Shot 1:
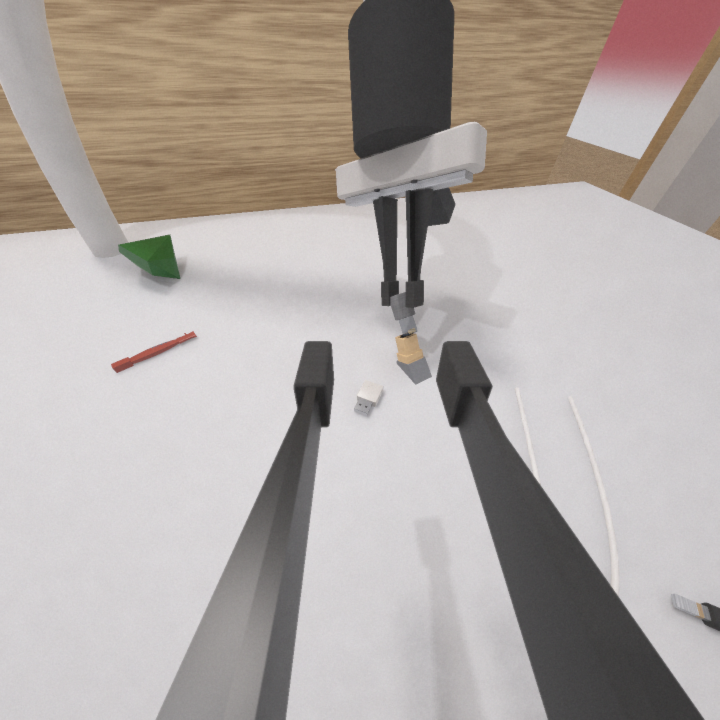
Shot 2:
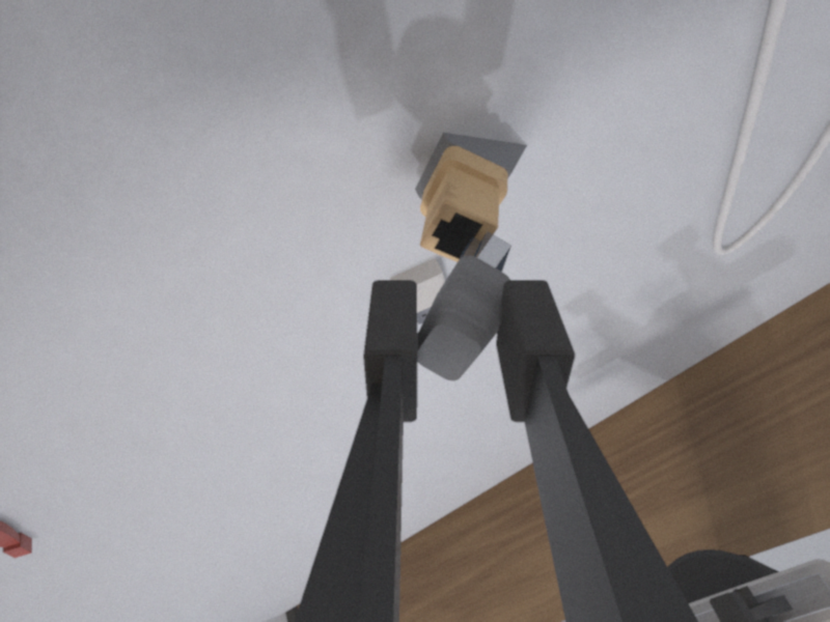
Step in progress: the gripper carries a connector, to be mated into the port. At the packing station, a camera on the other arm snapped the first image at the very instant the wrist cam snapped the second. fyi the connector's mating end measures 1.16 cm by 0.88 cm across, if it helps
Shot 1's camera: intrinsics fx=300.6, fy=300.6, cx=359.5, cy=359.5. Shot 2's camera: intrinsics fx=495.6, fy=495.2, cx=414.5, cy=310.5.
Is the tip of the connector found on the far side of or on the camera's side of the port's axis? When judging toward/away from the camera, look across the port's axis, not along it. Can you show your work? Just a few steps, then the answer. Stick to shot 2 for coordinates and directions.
Shot 2: tip at (487, 255), port at (457, 236)
Shot 1: tip at (410, 333), port at (405, 335)
Let g be the gap along the axis, d the offset away from shot 2's camera, and s the offset to the right in shot 2
s ≈ 7.6 mm
In shot 2 it looks 3.5 mm out along the axis: 0.6 g + 0.8 d - 0.04 s = 3.5
In shot 1 it looks 0.6 mm out along the axis: 0.96 g - 0.23 d - 0.16 s = 0.6
Solving: g = 2.6 mm, d = 2.8 mm
=> Far side
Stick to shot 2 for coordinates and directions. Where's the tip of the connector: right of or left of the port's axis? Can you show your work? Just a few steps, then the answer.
Tip at (487, 255), port at (457, 236)
Gap along the axis ≈ 2.6 mm
Pushed straight in, it lands at (488, 248)
Its miss has a component of 31.2 px right
Scale that way ≈ 4.1 px/mm
Offset = 31.2 / 4.1 = 7.6 mm
=> Right
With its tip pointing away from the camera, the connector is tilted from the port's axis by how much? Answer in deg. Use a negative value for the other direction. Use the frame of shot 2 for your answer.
6
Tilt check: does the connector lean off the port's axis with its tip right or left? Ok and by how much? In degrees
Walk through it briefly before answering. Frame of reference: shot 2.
Tip at (487, 255)
30 mm back along its center line: (455, 333)
If it were straight, that would be at (482, 349)
The difference has a component of 28.0 px left
At about 5.04 px/mm, that's 28.0 / 5.04 = 5.6 mm
Its rear end leans asin(5.6 / 30) = 11° that way, so its tip points right
=> Right, 11 degrees
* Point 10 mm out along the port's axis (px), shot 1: (403, 325)
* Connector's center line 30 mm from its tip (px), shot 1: (400, 301)
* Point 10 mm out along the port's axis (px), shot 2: (454, 263)
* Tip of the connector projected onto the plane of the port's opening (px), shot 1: (411, 336)
